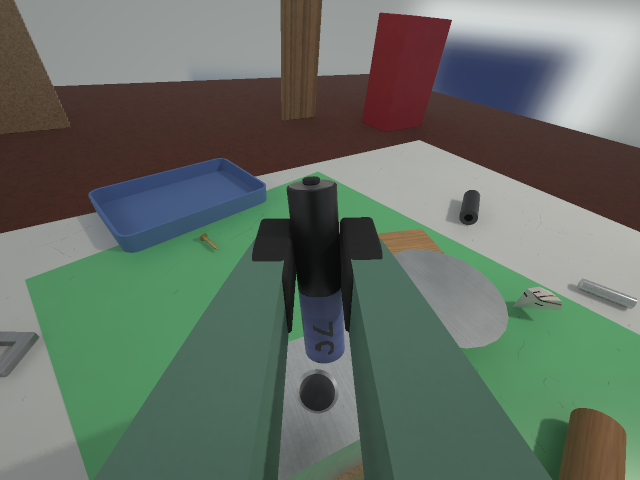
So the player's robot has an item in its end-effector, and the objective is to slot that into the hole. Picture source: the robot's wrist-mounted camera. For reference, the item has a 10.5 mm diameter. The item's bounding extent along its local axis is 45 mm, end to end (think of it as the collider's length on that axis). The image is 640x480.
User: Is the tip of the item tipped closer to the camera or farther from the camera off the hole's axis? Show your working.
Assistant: Tip at (325, 349)
30 mm back along its center line: (316, 245)
If it were straight, that would be at (338, 267)
The difference has a component of 23.7 px farther from the camera
At about 3.12 px/mm, that's 23.7 / 3.12 = 7.6 mm
Its top leans asin(7.6 / 30) = 15° that way, so its tip points closer to the camera
Answer: closer

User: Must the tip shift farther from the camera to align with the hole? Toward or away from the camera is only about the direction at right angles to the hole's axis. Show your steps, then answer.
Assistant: Tip at (325, 349), hole at (317, 390)
Gap along the axis ≈ 27.8 mm
Pushed straight in, it lands at (317, 395)
Its miss has a component of 5.3 px closer to the camera
Scale that way ≈ 3.16 px/mm
Offset = 5.3 / 3.16 = 1.7 mm
Answer: yes

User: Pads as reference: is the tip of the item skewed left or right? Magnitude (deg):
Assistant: 3 degrees right

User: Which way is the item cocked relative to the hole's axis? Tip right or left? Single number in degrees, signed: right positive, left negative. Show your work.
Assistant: Tip at (325, 349)
30 mm back along its center line: (316, 245)
If it were straight, that would be at (338, 267)
The difference has a component of 26.2 px left
At about 4.69 px/mm, that's 26.2 / 4.69 = 5.6 mm
Its top leans asin(5.6 / 30) = 11° that way, so its tip points right
Answer: 11
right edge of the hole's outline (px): (335, 393)
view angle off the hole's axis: 24 degrees
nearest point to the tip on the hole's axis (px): (324, 343)
